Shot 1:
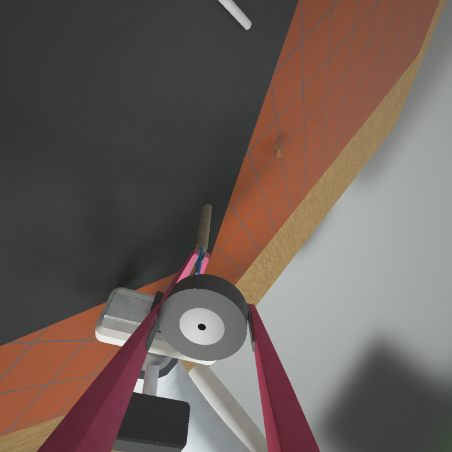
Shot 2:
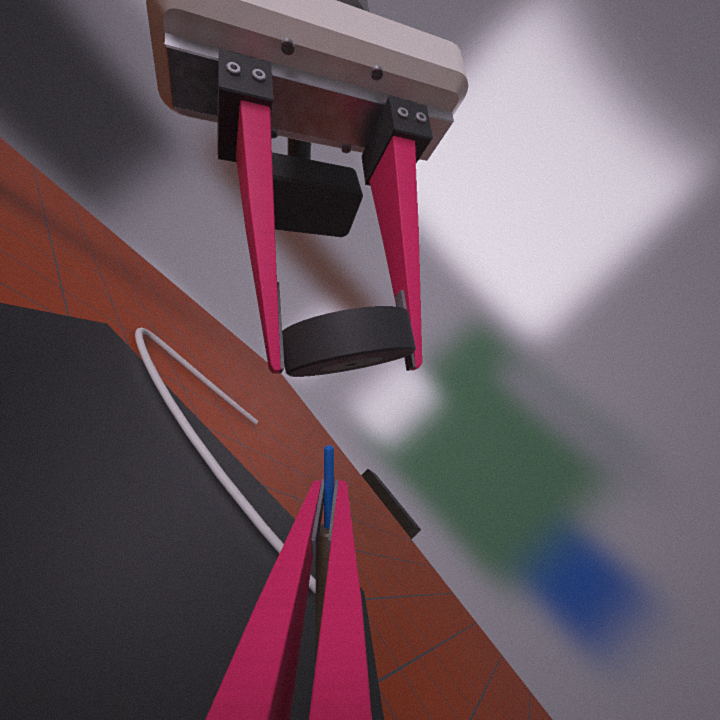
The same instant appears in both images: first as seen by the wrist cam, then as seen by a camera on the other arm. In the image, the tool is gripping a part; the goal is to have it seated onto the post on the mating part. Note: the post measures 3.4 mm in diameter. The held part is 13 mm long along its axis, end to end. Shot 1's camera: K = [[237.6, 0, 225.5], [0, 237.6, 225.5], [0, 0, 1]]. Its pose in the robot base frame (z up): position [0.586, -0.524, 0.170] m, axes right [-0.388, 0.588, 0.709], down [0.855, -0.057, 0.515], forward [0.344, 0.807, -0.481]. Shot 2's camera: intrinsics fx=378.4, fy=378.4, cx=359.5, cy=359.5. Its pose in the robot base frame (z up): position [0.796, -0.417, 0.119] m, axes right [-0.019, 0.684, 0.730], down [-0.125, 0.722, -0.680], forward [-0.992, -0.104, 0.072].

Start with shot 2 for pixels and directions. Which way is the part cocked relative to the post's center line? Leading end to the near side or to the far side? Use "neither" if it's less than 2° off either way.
near side
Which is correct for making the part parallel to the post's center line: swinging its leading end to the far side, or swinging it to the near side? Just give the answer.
far side
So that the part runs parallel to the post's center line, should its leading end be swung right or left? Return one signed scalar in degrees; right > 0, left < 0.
-10
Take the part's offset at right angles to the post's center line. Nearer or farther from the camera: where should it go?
nearer
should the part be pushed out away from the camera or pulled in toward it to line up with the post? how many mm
pulled in toward the camera, 2.7 mm
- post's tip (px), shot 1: (197, 274)
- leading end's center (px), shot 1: (207, 308)
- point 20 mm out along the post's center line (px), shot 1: (193, 299)
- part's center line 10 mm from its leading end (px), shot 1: (203, 322)
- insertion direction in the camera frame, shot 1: [0.00, -0.52, 0.86]
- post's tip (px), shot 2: (328, 445)
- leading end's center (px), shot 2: (351, 364)
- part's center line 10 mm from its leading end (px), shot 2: (346, 335)
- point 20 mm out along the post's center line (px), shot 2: (328, 384)
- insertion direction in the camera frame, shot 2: [0.00, 1.00, 0.02]
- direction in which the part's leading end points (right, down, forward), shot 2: [0.19, 0.98, -0.11]
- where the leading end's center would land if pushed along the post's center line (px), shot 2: (351, 443)
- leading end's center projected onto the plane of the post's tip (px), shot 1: (210, 274)
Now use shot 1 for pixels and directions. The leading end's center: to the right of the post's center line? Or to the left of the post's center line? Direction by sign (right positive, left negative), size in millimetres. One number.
7.9
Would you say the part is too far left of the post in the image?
No
